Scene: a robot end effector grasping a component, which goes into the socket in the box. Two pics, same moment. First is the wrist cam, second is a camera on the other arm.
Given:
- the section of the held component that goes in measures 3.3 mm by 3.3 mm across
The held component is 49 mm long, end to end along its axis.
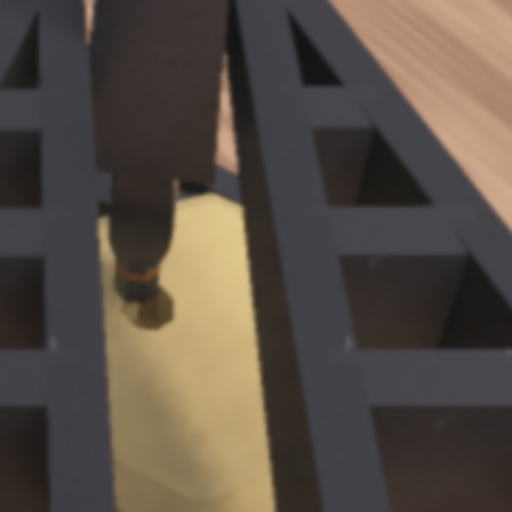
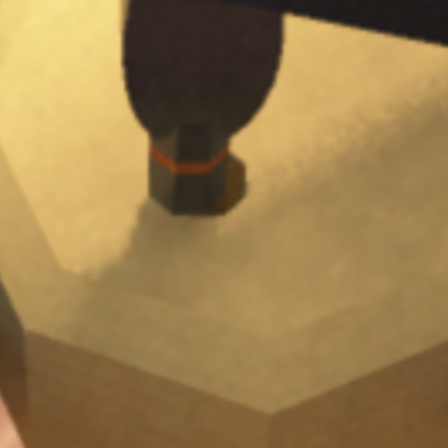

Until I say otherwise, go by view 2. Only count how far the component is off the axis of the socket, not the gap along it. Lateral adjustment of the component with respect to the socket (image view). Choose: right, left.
Right
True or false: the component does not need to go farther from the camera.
False
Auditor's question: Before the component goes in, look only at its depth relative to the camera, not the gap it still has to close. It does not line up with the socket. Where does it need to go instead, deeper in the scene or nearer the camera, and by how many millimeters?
Deeper in the scene, 1.2 mm
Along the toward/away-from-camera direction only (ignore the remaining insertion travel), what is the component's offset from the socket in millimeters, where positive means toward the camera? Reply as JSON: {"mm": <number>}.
{"mm": 1.2}
